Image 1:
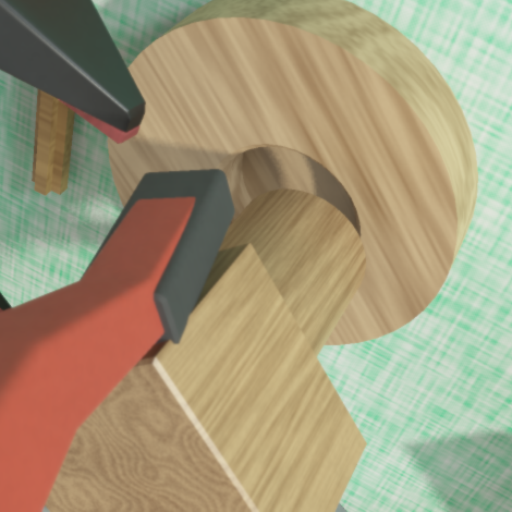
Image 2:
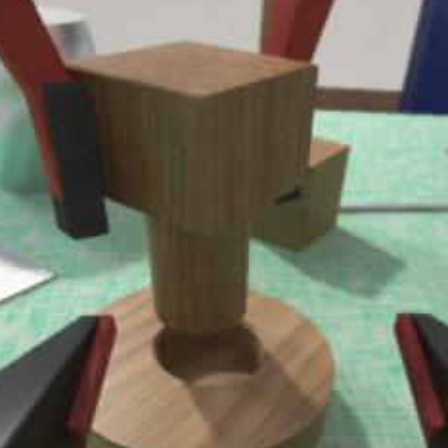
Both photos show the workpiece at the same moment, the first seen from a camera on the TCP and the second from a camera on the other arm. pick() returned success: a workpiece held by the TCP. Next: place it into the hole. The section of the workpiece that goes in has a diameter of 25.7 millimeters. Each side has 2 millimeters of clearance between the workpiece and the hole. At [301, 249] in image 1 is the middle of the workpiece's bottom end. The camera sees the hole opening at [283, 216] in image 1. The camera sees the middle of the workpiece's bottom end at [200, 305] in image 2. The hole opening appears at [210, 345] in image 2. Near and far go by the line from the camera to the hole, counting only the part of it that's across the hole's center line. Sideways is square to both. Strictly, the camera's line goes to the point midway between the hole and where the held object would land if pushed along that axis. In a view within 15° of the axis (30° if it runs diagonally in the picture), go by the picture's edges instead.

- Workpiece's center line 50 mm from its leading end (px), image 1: [163, 437]
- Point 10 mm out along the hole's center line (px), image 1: [261, 245]
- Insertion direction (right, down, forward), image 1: [0.34, -0.56, 0.75]
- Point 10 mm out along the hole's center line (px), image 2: [211, 316]
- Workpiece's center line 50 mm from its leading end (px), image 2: [195, 113]
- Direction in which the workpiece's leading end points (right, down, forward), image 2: [-0.03, 0.77, 0.63]
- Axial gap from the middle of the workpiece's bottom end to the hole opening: 9 mm
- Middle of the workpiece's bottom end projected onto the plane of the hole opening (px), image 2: [200, 330]
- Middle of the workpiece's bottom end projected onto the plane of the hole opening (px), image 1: [318, 223]
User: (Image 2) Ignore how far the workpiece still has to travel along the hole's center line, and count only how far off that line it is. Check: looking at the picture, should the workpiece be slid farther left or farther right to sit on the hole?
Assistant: Farther right
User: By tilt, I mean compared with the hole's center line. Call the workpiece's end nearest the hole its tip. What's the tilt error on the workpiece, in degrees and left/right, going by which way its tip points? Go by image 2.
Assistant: 1.8° right
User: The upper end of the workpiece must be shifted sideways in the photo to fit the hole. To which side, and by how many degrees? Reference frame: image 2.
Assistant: Right, 1.8°
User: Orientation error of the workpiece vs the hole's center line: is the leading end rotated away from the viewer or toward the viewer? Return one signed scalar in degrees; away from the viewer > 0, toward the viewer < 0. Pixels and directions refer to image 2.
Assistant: 1.1
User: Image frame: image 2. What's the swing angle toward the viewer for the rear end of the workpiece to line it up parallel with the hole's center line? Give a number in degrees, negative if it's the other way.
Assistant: -1.1
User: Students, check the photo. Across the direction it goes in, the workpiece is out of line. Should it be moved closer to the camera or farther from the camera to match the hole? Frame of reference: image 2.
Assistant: Closer
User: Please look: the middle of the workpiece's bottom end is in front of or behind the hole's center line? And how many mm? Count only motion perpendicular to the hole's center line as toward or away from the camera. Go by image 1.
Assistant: In front, 4 mm
